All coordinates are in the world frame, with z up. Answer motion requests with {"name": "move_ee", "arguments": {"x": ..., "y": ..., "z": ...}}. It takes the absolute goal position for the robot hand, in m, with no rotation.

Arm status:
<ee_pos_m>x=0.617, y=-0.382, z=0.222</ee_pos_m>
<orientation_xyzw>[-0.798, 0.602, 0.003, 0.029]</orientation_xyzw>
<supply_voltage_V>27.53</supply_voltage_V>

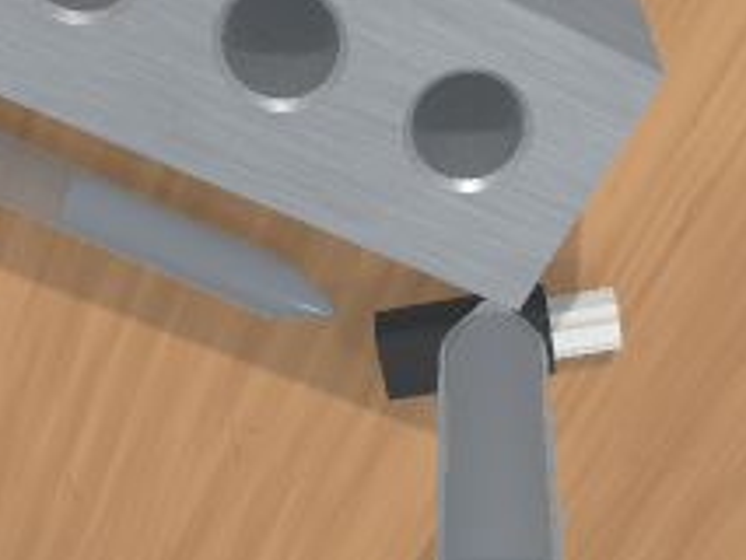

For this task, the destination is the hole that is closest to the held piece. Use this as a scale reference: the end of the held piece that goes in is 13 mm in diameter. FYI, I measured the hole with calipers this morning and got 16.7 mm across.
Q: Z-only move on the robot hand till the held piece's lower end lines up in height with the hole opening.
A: {"name": "move_ee", "arguments": {"x": 0.617, "y": -0.382, "z": 0.178}}
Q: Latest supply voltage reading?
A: 27.53 V
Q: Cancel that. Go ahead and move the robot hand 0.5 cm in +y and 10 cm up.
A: {"name": "move_ee", "arguments": {"x": 0.617, "y": -0.377, "z": 0.322}}
